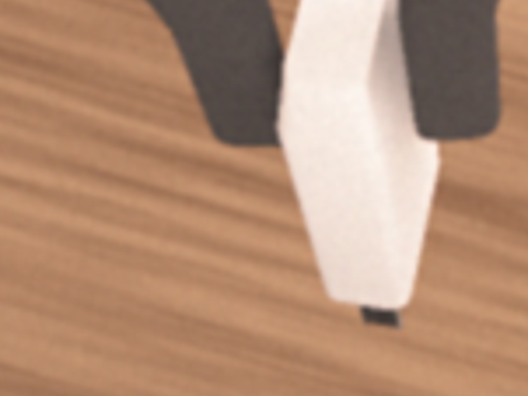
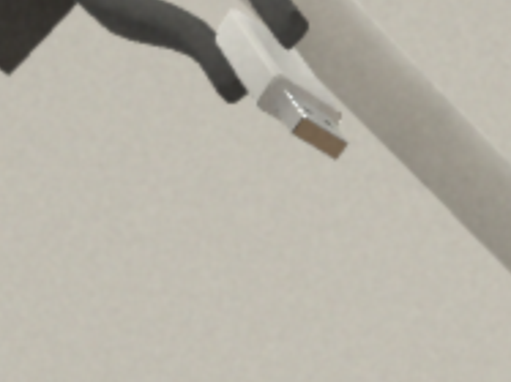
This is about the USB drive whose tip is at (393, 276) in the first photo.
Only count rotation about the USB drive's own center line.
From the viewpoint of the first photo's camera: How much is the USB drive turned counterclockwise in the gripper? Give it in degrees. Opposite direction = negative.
-11.6
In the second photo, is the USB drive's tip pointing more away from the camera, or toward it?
Toward
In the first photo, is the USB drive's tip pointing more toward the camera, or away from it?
Away
